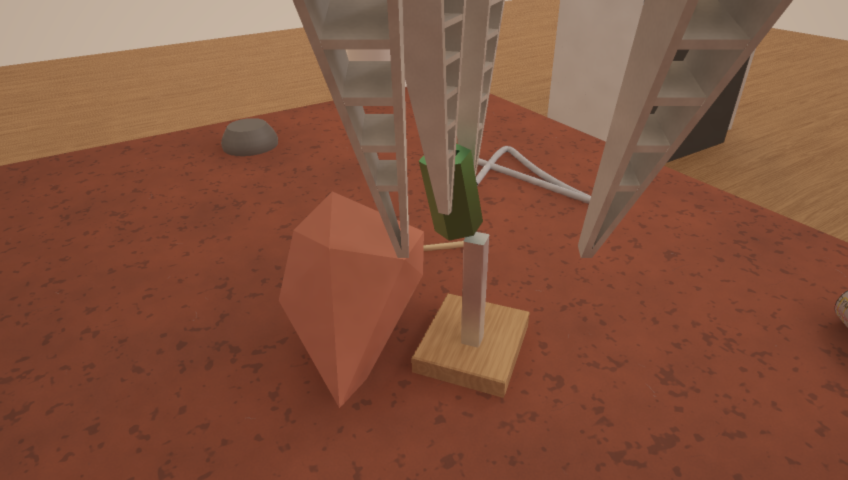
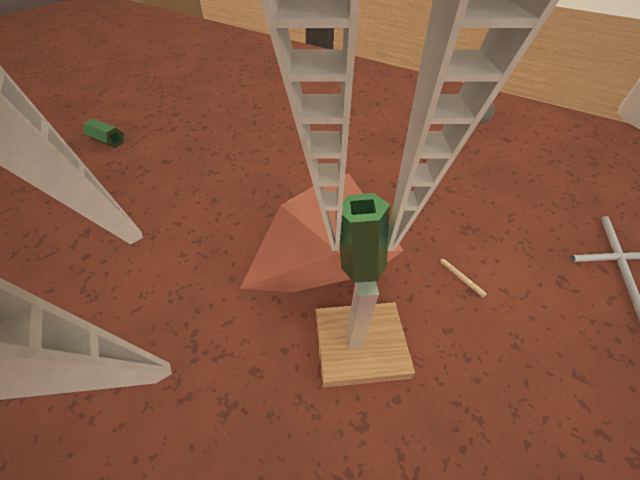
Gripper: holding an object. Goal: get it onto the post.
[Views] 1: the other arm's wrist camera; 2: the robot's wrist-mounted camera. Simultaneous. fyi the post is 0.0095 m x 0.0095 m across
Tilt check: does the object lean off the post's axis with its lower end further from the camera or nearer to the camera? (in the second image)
nearer
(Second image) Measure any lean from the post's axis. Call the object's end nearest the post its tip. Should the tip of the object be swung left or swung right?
It should be swung left.
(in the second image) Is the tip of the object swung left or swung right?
It's swung right.
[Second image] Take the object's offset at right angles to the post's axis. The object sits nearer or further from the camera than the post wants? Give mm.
Further, 7 mm.
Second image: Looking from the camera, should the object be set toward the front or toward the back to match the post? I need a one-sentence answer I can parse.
It should be set toward the front.
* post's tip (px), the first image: (476, 237)
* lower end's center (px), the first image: (458, 226)
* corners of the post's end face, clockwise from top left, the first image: (469, 230), (489, 234), (483, 245), (463, 241)
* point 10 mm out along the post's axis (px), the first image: (477, 218)
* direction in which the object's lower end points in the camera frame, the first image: [0.20, 0.80, 0.56]
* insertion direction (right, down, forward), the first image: [0.02, 0.84, 0.54]
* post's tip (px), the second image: (367, 286)
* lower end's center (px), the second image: (364, 267)
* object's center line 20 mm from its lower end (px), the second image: (363, 235)
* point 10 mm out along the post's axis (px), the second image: (370, 274)
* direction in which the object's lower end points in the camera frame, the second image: [0.10, 0.75, 0.66]
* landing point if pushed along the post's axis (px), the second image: (363, 272)
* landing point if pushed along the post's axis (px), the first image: (458, 235)
